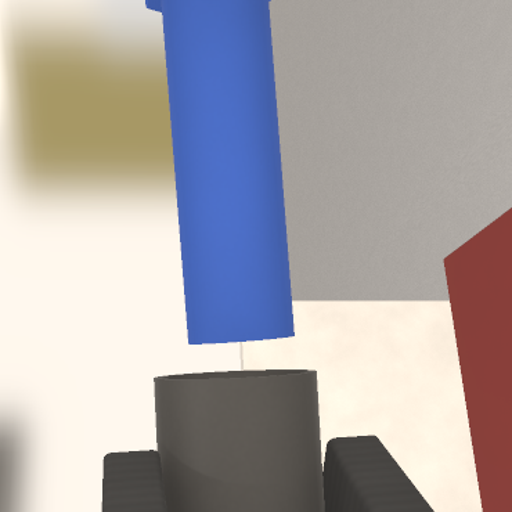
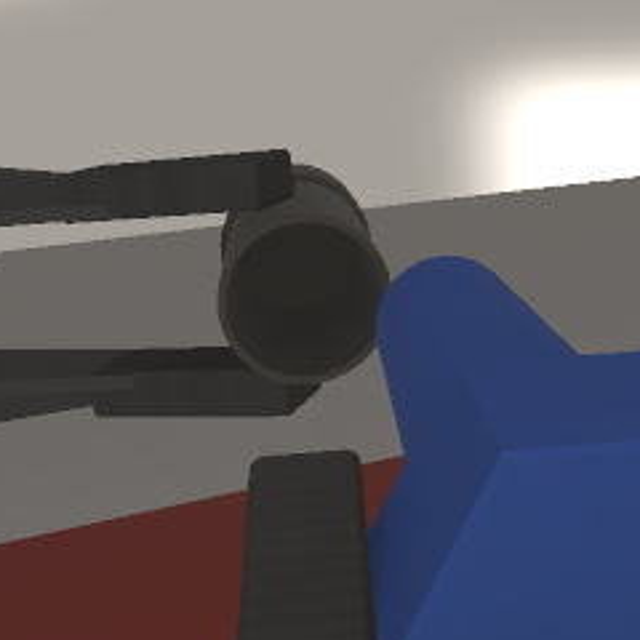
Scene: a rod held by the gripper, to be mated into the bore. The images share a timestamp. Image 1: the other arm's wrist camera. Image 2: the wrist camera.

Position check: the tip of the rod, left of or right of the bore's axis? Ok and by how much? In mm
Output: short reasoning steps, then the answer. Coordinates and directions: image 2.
Tip at (447, 326), bore at (306, 300)
Gap along the axis ≈ 5.8 mm
Pushed straight in, it lands at (440, 317)
Its miss has a component of 134.4 px right
Scale that way ≈ 6.69 px/mm
Offset = 134.4 / 6.69 = 20.1 mm
Answer: 20.1 mm right
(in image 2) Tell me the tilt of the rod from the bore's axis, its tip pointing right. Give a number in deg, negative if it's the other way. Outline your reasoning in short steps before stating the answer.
Tip at (447, 326)
50 mm back along its center line: (511, 438)
If it were straight, that would be at (536, 453)
The difference has a component of 24.6 px left
At about 10.0 px/mm, that's 24.6 / 10.0 = 2.5 mm
Its tail end leans asin(2.5 / 50) = 3° that way, so its tip points right
Answer: +3
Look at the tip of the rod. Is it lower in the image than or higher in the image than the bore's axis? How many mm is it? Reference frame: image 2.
3.5 mm lower
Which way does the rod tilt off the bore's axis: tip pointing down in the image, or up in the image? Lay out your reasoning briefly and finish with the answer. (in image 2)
Tip at (447, 326)
50 mm back along its center line: (511, 438)
If it were straight, that would be at (536, 453)
The difference has a component of 15.5 px up in the image
At about 9.91 px/mm, that's 15.5 / 9.91 = 1.6 mm
Its tail end leans asin(1.6 / 50) = 2° that way, so its tip points down in the image
Answer: Down
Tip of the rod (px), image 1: (240, 339)
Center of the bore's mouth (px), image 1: (233, 374)
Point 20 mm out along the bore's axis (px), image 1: (227, 249)
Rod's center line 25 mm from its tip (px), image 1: (231, 213)
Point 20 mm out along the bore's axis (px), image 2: (311, 334)
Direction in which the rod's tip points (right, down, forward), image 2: [-0.13, -0.08, 0.99]
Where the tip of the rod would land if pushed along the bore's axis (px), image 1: (242, 369)
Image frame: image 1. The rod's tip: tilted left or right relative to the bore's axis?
Right
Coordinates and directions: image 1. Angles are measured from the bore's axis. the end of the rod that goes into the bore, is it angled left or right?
right
